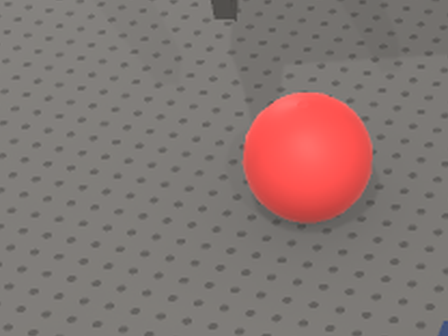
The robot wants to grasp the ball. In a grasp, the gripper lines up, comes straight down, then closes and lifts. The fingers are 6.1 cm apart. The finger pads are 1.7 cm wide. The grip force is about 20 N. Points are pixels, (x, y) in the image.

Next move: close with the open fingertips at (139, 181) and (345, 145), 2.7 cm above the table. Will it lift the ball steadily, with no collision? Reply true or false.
false
